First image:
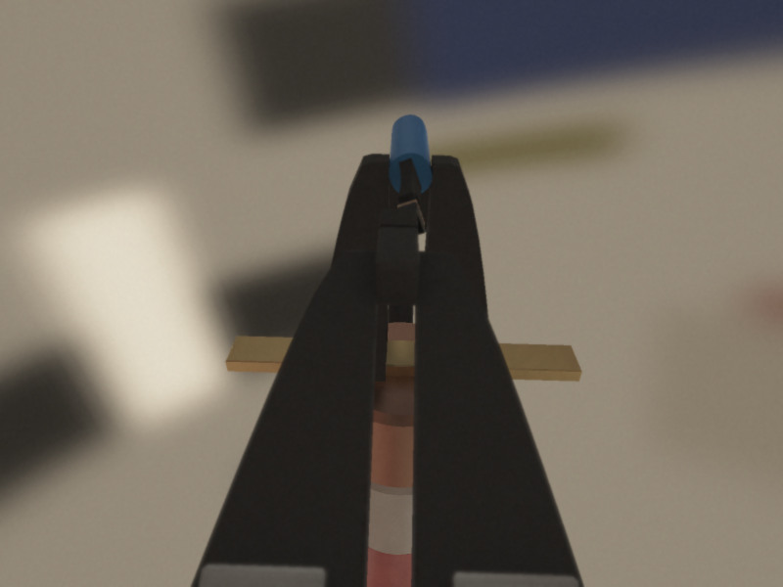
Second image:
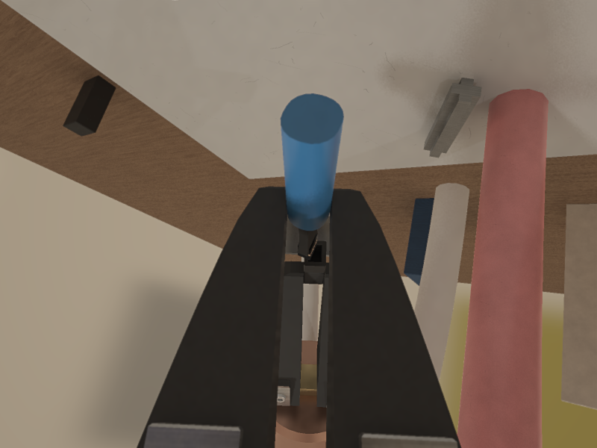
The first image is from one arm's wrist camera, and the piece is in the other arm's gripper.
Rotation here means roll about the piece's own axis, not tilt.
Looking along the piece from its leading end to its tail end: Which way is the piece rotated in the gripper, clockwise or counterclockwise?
counterclockwise
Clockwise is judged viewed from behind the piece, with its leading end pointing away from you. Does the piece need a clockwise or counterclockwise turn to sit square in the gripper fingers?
counterclockwise
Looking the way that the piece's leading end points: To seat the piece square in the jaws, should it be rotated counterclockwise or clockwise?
counterclockwise
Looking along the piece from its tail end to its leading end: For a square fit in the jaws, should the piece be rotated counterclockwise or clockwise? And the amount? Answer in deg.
counterclockwise, 21 deg
